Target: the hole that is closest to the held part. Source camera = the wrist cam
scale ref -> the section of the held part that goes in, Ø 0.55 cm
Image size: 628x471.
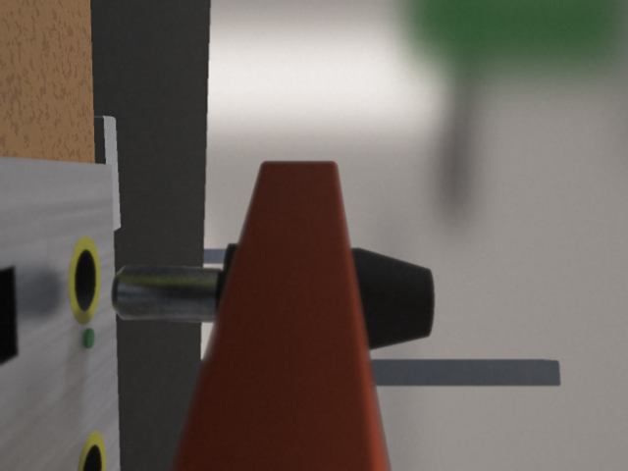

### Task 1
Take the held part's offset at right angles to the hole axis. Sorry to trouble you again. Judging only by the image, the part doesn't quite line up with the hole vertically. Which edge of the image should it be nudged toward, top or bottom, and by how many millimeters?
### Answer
Top, 1.1 mm

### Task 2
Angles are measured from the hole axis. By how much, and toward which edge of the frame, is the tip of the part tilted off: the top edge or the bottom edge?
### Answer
2.0° toward the top edge

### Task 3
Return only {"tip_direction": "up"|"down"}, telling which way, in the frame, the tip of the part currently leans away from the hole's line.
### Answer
{"tip_direction": "up"}
